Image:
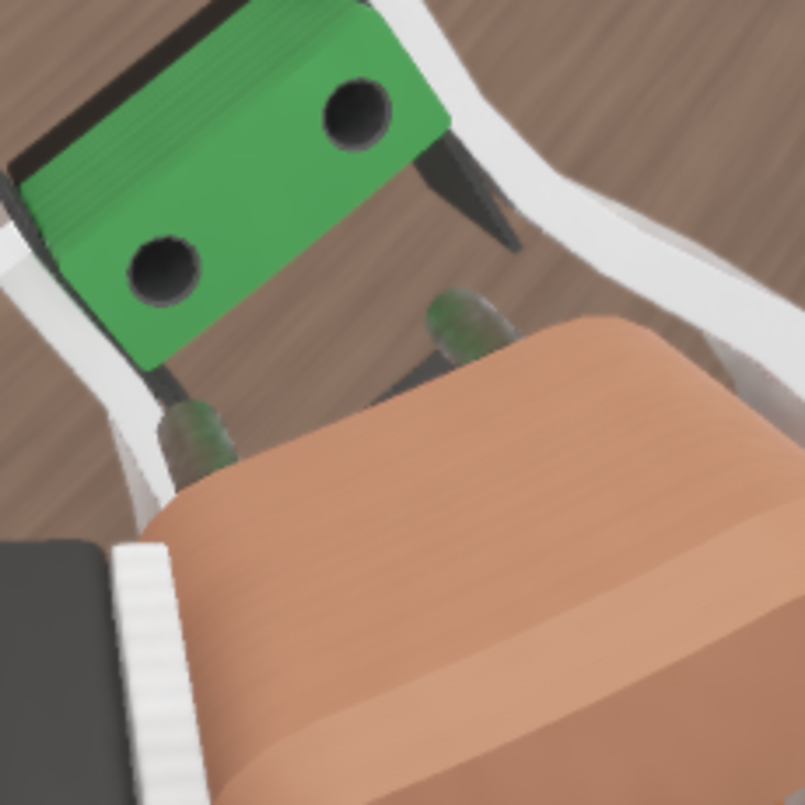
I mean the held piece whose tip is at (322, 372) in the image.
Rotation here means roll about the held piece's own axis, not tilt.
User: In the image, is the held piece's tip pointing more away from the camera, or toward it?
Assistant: Away
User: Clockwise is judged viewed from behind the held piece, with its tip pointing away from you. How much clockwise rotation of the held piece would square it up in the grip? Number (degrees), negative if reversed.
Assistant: 22
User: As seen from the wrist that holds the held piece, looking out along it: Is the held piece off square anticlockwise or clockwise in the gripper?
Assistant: Anticlockwise
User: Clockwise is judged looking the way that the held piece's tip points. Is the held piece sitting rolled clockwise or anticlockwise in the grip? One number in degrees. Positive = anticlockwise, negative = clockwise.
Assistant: 22
